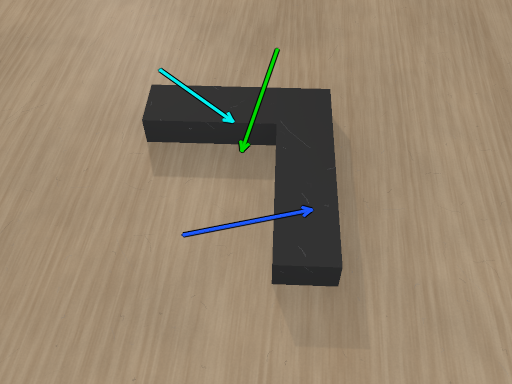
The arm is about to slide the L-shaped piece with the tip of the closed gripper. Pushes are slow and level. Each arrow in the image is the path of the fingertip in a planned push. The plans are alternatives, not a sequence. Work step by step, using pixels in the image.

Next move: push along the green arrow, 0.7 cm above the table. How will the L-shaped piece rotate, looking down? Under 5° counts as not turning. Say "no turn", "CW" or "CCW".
Center of mass: (267, 150)
Path: (277, 49) to (241, 150)
Looking along the push, its line passes 1.3 cm right of the center of mass.
Pushing on the right turns it counterclockwise.
Answer: CCW

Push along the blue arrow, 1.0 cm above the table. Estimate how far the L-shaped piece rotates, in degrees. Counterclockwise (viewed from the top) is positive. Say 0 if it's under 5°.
Center of mass: (267, 150)
Path: (183, 234) to (311, 209)
Looking along the push, its line passes 4.4 cm right of the center of mass.
Pushing on the right turns it counterclockwise.
Answer: 21
